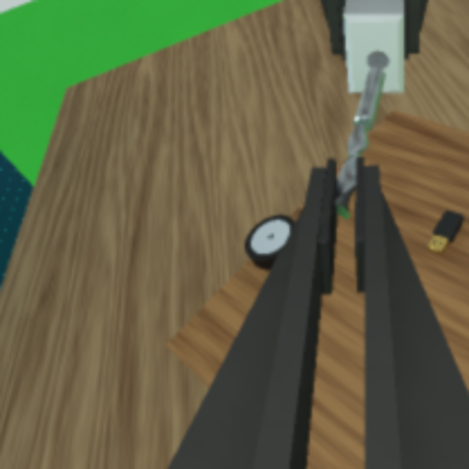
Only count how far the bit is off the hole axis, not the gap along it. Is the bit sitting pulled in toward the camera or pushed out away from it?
Pulled in toward the camera, 3.7 mm.
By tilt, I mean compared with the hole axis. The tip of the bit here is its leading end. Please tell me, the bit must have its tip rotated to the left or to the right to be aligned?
To the left.
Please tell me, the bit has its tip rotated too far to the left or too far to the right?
Too far to the right.
